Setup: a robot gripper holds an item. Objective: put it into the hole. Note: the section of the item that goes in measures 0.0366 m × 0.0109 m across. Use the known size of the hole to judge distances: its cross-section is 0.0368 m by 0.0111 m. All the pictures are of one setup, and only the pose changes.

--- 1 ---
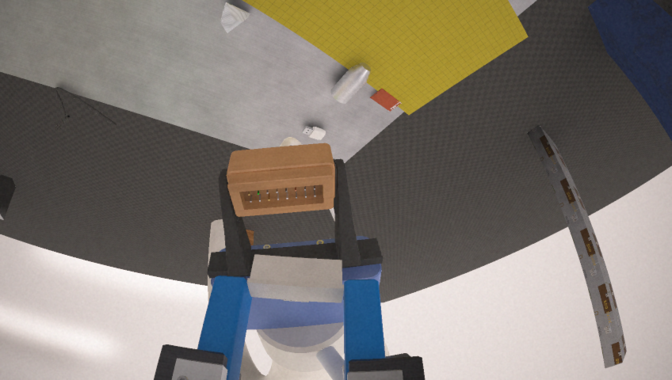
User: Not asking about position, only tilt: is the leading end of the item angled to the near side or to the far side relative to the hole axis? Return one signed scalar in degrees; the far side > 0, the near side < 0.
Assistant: 1
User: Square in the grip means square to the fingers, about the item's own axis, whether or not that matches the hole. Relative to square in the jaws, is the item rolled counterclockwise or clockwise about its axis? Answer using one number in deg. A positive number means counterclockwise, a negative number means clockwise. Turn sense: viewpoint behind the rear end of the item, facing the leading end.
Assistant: -5
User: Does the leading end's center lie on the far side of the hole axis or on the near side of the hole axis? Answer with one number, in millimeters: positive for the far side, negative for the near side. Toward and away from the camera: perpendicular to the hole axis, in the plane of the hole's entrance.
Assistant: 17
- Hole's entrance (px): (282, 197)

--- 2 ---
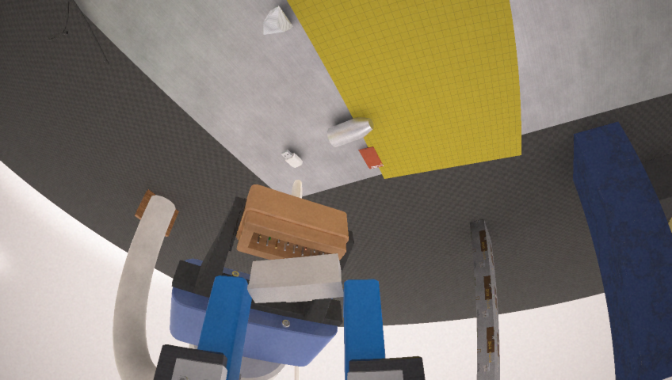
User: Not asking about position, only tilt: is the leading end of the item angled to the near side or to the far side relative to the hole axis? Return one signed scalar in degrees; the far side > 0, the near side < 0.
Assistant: 0
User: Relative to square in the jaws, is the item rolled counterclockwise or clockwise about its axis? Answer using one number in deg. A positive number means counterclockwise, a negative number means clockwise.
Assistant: 7
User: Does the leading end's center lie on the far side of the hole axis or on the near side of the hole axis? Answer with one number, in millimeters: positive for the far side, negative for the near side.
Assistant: 1
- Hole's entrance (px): (290, 251)

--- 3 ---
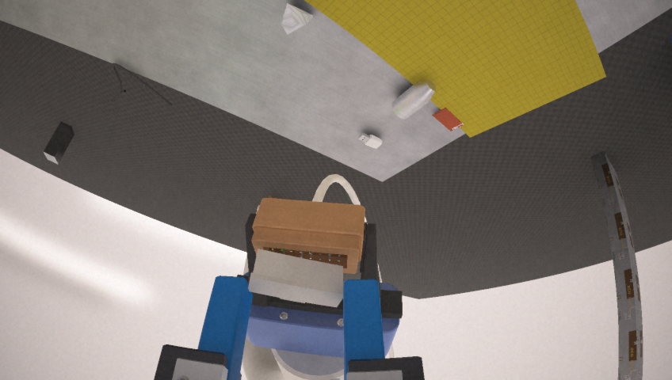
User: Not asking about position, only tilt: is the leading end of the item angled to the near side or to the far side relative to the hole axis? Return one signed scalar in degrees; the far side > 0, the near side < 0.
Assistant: 6
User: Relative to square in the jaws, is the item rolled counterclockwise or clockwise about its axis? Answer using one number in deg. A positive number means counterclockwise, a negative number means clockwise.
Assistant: -18
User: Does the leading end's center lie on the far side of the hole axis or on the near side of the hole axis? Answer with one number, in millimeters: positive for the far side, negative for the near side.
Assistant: 0
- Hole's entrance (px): (305, 258)

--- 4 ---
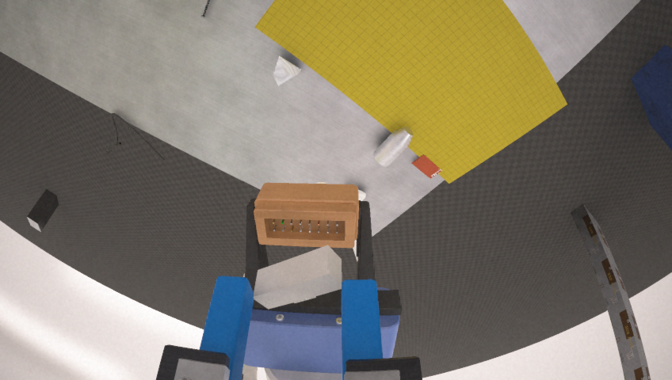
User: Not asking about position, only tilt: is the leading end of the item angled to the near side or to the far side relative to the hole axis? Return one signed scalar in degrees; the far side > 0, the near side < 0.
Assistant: -11
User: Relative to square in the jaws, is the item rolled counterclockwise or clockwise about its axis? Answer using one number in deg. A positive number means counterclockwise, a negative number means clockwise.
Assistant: 30
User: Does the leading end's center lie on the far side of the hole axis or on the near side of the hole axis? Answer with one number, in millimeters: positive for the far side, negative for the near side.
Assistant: 7
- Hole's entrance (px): (304, 229)

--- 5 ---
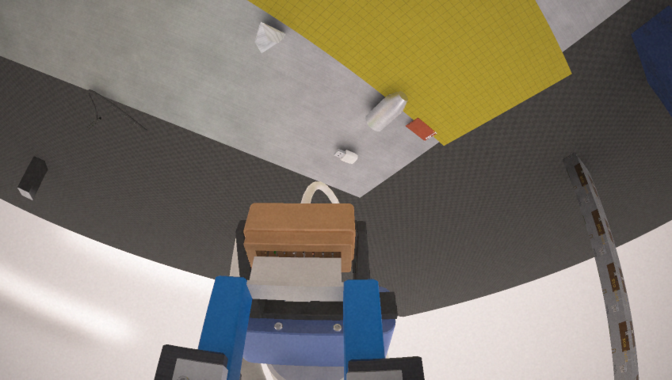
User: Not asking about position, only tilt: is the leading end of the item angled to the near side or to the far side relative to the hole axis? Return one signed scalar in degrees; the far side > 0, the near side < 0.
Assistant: 0
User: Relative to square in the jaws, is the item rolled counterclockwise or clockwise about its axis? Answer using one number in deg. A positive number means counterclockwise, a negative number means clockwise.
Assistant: 0
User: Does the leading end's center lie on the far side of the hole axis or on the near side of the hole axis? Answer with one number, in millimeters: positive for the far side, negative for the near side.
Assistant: 0
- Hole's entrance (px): (298, 259)

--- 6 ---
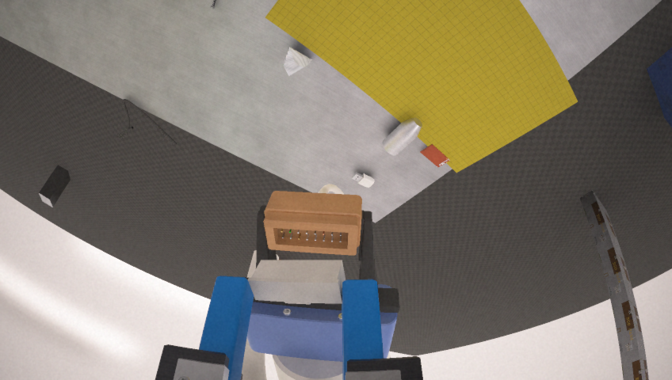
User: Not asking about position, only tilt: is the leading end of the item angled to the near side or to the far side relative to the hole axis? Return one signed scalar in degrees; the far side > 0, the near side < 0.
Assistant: 6
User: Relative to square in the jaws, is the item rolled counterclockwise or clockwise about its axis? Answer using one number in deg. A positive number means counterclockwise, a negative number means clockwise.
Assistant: 9
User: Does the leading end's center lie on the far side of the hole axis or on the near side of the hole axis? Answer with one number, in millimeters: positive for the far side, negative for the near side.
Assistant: -3
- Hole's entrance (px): (310, 238)

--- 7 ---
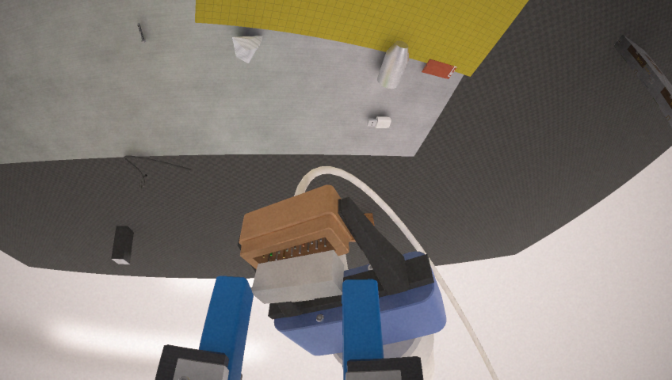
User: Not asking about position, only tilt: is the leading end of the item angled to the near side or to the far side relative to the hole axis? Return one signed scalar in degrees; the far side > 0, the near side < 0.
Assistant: 1
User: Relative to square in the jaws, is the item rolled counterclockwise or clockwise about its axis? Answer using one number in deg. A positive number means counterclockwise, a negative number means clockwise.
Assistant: 24
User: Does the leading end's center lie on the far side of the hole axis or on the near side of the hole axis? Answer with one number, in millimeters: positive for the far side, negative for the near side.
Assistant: -1
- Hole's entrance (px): (293, 254)
